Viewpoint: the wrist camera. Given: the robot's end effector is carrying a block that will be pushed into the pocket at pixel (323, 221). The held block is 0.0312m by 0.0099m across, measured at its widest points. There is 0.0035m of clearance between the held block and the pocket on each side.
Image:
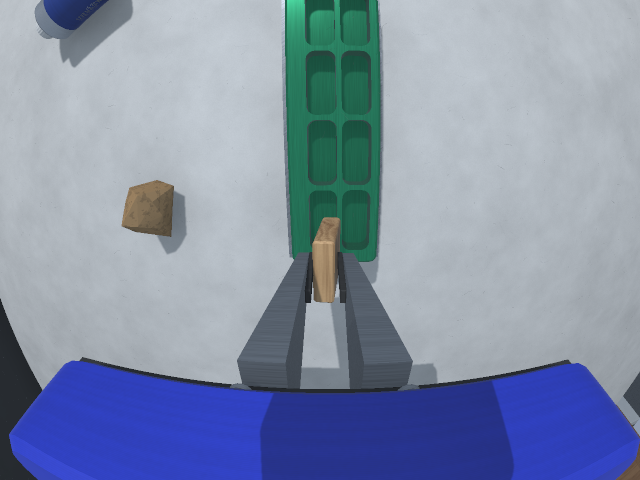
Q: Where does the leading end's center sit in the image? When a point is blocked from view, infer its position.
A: (331, 243)

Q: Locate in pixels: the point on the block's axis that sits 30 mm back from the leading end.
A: (325, 267)

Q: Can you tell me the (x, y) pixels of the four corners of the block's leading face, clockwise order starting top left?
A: (324, 218), (338, 218), (338, 267), (324, 266)

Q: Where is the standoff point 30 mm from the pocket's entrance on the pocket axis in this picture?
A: (322, 238)

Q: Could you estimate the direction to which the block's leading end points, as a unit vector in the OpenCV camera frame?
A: [0.13, -0.36, 0.93]

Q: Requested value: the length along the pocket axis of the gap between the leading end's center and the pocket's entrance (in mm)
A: 17.8 mm

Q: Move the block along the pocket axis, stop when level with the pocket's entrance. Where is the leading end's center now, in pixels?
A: (330, 233)

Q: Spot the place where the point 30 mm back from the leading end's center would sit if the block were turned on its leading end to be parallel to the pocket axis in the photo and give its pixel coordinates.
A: (332, 267)

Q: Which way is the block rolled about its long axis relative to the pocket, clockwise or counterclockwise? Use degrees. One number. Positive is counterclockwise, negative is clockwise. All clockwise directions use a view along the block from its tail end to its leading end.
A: -1

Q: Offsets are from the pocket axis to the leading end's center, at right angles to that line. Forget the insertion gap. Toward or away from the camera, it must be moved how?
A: Toward the camera

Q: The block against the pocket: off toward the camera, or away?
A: away

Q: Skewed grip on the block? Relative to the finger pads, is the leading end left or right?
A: Right

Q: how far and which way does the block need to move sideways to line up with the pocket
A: 4.7 mm left

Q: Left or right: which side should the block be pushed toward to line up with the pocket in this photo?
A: left

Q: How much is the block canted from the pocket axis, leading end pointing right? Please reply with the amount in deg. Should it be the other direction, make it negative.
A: 6

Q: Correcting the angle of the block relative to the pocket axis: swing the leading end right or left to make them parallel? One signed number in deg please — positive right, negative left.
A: -6
